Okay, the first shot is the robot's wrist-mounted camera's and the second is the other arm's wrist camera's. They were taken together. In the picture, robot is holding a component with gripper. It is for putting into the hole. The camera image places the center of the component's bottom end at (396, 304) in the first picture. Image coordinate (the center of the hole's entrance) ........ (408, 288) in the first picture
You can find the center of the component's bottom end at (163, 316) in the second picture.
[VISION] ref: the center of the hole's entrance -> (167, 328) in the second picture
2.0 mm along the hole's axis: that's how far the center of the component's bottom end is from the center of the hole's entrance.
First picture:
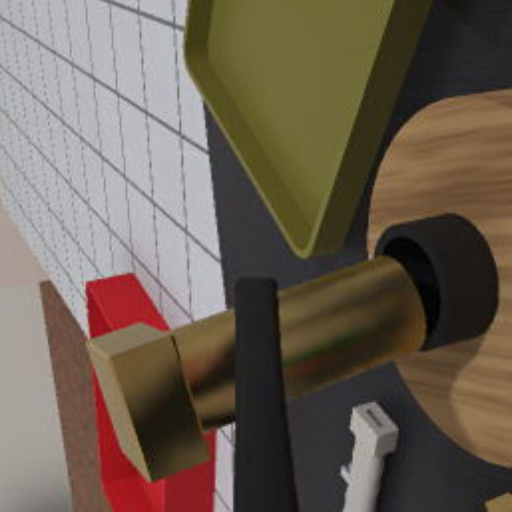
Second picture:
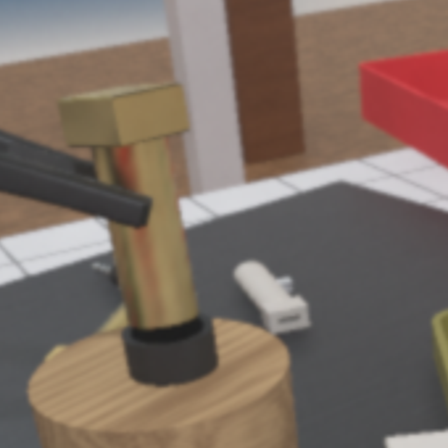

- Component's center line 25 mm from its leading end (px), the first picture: (265, 352)
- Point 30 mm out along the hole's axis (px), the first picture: (248, 326)
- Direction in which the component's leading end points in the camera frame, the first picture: [0.90, -0.33, 0.28]
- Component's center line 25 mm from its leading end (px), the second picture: (142, 211)
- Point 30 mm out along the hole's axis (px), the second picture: (146, 204)
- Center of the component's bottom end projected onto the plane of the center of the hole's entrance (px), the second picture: (164, 324)
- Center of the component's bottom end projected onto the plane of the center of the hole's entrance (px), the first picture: (405, 301)
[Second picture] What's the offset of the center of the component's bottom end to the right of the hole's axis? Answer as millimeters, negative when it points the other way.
-0.5
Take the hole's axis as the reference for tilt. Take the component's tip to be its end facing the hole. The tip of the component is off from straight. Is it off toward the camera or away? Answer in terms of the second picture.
toward
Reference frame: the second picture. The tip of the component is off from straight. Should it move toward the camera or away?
away
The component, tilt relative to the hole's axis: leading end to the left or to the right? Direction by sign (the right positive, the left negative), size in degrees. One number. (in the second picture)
+1
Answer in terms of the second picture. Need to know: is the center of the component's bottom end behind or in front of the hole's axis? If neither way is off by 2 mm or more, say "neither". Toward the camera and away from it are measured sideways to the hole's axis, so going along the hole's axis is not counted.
Behind
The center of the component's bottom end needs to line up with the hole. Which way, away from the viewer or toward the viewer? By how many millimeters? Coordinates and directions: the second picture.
2.7 mm toward
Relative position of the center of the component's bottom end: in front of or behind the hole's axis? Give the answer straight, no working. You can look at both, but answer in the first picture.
Behind
